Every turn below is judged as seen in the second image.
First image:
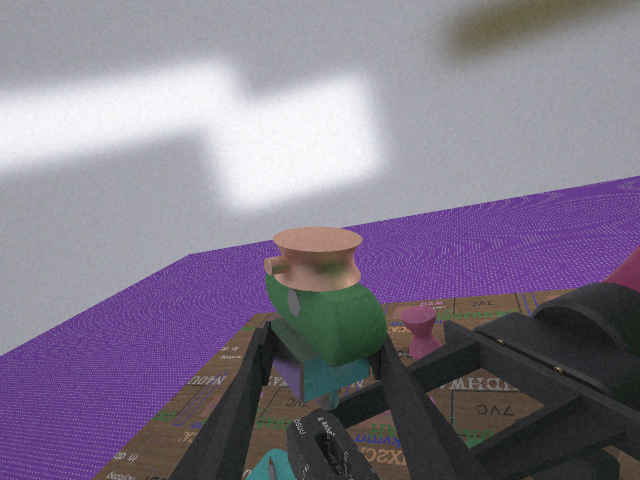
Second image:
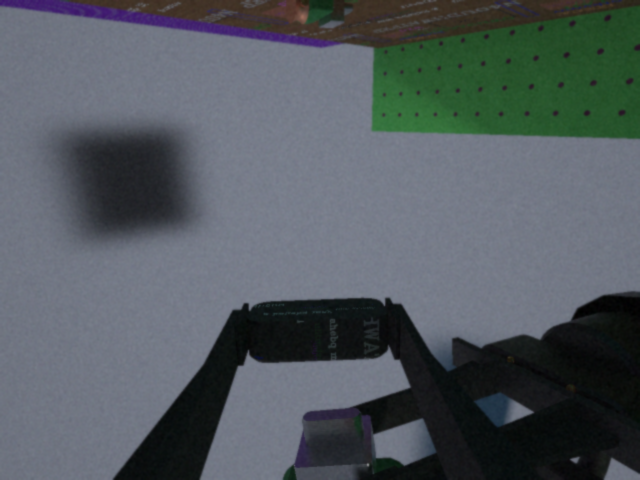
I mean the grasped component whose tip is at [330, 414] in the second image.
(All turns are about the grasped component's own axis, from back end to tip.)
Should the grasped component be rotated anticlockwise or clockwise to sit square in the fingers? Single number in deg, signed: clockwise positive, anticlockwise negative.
-28
